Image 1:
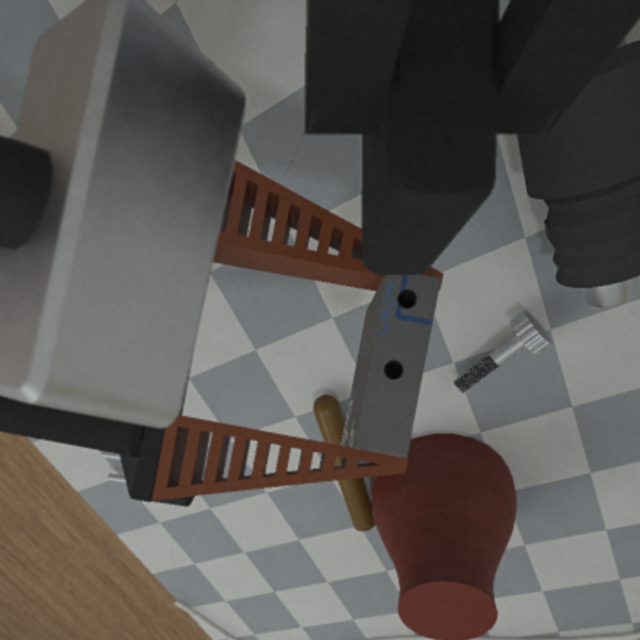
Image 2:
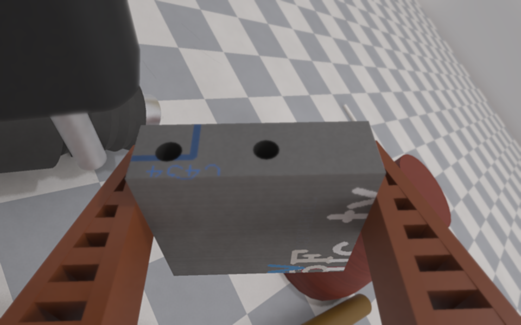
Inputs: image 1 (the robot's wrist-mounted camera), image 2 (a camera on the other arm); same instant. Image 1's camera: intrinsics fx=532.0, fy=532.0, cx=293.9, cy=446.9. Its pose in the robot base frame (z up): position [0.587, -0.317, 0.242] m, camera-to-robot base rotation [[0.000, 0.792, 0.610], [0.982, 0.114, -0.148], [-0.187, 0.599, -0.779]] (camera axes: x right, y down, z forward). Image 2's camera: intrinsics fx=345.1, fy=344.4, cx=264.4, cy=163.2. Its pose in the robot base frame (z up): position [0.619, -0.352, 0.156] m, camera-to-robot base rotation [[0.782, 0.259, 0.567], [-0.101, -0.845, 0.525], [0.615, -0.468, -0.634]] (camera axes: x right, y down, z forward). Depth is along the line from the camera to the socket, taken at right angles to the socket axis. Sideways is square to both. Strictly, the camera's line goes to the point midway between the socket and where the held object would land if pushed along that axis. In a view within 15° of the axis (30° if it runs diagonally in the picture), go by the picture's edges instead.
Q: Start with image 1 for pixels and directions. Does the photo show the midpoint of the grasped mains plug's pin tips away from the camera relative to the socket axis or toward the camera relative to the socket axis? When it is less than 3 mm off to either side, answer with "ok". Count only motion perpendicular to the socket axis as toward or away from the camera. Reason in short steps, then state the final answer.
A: Image 1: tip at (387, 209), socket at (400, 334)
Image 2: tip at (29, 169), socket at (217, 150)
Let g be the gap along the axis, d the offset away from image 1's camera, and s the offset to the right in image 1
s ≈ -19.1 mm
In image 1 it looks 19.2 mm out along the axis: 0.27 g + 0.93 d + 0.24 s = 19.2
In image 2 it looks 1.2 mm out along the axis: 0.68 g + 0.36 d + 0.64 s = 1.2
Solving: g = 7.3 mm, d = 23.4 mm
So: away
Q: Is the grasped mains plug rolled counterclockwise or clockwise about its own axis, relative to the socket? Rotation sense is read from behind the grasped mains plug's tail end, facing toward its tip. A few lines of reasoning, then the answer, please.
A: Across its tip, its midline runs from (378, 209) to (395, 209)
Matched to the socket, that would run from (378, 207) to (395, 210)
So it's rolled about 11° counterclockwise
So: counterclockwise
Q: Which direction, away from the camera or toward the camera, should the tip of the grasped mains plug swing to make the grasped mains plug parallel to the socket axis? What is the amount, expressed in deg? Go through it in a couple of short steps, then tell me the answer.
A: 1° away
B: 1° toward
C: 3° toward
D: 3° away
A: If it were straight, the grasped mains plug would be seen about 25° from end-on
It's seen about 22° from end-on
Its tail end leans 25 - 22 = 3° toward the camera, so its tip points away from the camera
So: C
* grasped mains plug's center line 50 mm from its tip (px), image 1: (435, 84)
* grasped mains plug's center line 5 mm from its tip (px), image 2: (13, 148)
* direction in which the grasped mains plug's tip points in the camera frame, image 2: [-0.05, 0.64, 0.77]
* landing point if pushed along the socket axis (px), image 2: (51, 197)
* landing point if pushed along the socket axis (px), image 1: (382, 221)
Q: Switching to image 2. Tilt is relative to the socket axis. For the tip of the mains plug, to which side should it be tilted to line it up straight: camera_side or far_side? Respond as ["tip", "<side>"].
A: ["tip", "camera_side"]
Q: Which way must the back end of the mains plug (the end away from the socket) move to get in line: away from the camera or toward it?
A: Away from the camera
